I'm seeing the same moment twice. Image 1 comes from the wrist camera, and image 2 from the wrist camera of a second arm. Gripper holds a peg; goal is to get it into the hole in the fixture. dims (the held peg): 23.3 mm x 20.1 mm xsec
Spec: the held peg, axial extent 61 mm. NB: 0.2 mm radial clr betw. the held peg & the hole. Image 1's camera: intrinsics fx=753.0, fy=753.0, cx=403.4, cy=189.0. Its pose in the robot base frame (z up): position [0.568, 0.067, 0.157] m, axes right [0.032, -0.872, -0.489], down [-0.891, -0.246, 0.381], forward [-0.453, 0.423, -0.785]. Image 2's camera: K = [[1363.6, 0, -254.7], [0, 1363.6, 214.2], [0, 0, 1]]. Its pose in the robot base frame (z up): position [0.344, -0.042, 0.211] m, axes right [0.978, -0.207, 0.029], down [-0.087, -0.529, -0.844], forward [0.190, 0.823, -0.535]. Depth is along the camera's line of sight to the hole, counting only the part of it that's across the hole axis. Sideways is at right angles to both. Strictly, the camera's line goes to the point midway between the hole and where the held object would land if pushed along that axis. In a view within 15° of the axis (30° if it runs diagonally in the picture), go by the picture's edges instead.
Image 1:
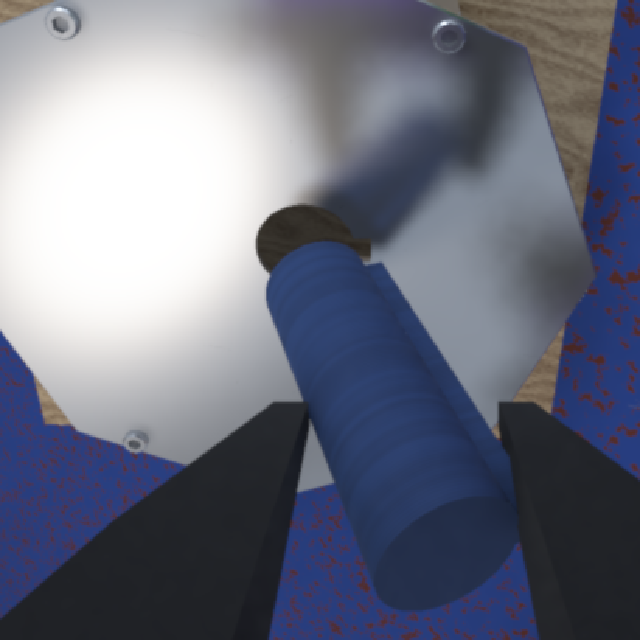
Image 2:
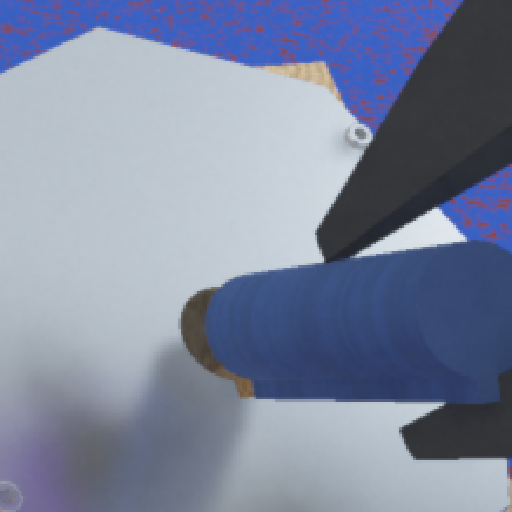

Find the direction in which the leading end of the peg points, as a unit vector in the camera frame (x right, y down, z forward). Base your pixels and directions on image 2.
[-0.16, 0.12, 0.98]
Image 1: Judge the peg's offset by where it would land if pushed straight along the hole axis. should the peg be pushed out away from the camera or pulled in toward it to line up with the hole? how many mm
pulled in toward the camera, 0.8 mm
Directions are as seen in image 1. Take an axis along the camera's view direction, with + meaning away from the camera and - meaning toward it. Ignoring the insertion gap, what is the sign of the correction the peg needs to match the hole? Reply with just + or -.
-
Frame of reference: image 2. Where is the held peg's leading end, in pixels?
[254, 326]
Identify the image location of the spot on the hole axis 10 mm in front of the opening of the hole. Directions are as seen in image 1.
[298, 275]
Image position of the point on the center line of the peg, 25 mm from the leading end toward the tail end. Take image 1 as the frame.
[358, 370]
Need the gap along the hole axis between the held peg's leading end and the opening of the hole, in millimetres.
11.3 mm
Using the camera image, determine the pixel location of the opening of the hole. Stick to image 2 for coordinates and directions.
[230, 333]
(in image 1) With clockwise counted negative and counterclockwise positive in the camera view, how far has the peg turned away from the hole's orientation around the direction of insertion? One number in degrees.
+2°
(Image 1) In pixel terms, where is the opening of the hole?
[305, 248]
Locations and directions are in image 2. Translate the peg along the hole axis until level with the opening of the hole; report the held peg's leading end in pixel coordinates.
[228, 351]
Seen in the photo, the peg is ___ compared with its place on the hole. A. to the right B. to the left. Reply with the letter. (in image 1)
A
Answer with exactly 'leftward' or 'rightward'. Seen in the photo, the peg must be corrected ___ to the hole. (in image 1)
leftward
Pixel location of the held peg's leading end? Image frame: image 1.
[317, 286]
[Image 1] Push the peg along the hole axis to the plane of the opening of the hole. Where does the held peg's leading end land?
[323, 255]
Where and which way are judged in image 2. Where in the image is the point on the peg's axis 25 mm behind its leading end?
[332, 320]
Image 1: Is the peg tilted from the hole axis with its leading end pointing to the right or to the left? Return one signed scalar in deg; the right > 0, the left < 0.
-22
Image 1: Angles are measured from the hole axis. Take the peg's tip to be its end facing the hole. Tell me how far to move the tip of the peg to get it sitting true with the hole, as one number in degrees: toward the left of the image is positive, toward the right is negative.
-22°
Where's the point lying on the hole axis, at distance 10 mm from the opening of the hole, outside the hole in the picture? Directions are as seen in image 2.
[252, 311]
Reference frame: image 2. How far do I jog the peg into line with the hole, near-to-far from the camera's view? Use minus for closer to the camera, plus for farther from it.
+3.2 mm
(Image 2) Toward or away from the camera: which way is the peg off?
Toward the camera
